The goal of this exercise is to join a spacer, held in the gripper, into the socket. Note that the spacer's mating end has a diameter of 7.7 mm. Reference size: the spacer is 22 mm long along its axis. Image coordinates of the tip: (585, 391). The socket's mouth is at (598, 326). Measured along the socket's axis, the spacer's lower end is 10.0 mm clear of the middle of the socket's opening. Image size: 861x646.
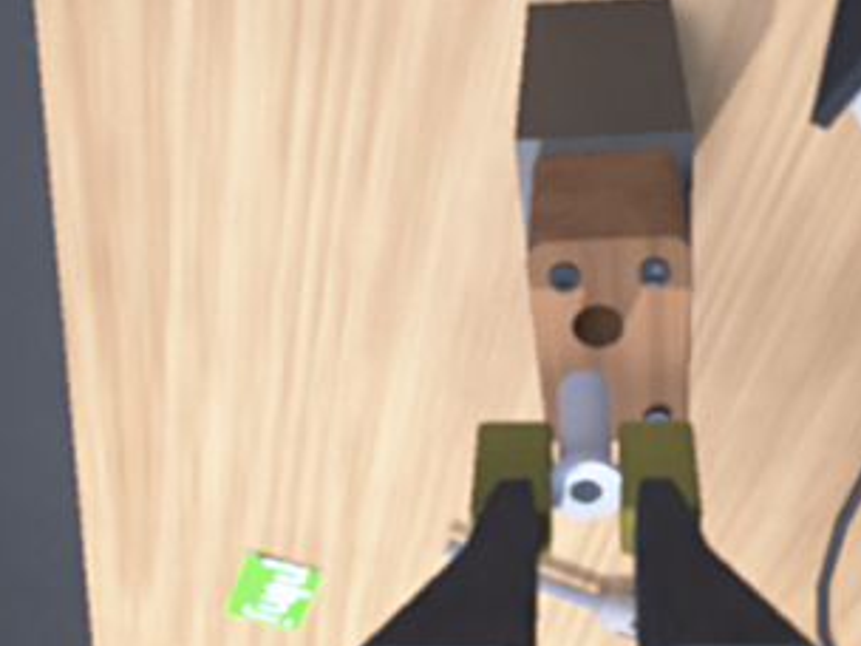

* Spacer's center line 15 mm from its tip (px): (585, 457)
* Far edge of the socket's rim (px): (598, 348)
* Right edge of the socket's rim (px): (624, 326)
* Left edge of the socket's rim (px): (571, 327)
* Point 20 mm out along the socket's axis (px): (600, 412)
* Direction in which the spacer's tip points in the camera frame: [-0.02, -0.67, 0.74]
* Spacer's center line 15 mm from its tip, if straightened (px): (585, 460)
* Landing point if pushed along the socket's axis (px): (584, 350)
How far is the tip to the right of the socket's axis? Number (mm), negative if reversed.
-2.1
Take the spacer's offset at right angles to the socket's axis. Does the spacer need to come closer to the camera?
Yes.
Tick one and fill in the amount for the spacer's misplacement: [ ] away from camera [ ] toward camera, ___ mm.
Away from camera, 4.4 mm
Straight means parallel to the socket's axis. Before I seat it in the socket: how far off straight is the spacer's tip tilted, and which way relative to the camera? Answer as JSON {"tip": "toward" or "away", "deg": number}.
{"tip": "away", "deg": 2}
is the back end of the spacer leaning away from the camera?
no
